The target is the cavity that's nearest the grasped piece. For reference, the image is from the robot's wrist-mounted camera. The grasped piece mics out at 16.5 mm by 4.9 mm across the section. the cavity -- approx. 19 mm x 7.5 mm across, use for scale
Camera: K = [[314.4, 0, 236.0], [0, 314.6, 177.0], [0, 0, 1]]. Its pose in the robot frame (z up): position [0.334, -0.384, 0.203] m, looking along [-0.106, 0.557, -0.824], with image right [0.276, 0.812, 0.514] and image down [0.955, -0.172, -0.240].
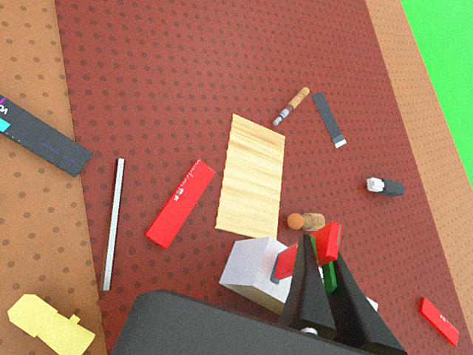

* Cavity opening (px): (278, 268)
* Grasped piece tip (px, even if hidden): (280, 265)
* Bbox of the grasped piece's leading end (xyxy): [274, 253, 286, 279]
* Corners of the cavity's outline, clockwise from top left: (278, 251), (287, 256), (278, 286), (269, 280)
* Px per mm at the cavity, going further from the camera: 1.3
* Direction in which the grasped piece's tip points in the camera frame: [-0.23, 0.42, 0.88]
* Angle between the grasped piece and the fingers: 62°
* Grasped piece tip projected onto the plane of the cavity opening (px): (279, 265)
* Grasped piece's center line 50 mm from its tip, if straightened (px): (345, 264)
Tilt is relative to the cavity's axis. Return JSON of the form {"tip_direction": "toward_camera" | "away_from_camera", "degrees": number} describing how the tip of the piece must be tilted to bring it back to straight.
{"tip_direction": "toward_camera", "degrees": 17}
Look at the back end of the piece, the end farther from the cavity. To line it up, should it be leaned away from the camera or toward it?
Away
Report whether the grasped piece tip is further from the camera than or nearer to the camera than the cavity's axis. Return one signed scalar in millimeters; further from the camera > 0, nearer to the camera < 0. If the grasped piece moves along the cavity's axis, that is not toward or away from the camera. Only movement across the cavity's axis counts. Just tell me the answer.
0.6
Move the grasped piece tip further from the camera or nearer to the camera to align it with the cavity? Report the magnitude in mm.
Nearer, 0.6 mm
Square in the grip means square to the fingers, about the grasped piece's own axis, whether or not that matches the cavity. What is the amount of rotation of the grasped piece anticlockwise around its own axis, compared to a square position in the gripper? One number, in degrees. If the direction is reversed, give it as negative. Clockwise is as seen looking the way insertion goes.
-3
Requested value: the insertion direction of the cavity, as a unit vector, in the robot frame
[0.00, 0.00, -1.00]
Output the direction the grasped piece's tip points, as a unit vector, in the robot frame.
[0.24, 0.23, -0.94]
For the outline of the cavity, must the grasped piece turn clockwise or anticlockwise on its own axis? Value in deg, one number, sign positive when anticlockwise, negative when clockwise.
-3
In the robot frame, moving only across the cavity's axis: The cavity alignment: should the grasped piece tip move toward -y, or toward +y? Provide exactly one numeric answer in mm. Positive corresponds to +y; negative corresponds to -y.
-1.1
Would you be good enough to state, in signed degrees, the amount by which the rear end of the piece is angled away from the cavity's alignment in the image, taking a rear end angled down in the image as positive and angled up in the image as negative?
-9°
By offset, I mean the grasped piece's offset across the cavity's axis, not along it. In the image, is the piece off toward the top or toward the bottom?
Top
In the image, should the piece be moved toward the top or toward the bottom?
Bottom
